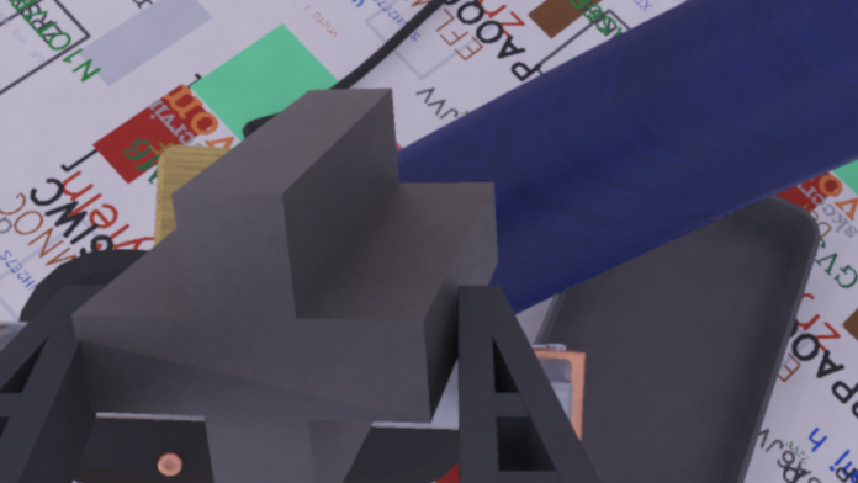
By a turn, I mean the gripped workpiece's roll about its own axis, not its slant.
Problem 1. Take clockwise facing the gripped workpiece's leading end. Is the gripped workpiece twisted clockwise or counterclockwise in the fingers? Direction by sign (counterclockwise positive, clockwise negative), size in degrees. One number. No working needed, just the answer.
-3
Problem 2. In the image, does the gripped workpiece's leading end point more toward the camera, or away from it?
Away
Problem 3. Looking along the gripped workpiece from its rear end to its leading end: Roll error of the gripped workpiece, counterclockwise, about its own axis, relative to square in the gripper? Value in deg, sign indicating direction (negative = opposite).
3
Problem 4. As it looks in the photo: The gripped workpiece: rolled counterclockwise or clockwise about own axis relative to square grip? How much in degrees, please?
3° counterclockwise
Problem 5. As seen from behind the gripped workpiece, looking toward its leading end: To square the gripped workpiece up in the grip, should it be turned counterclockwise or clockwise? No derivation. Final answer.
Clockwise
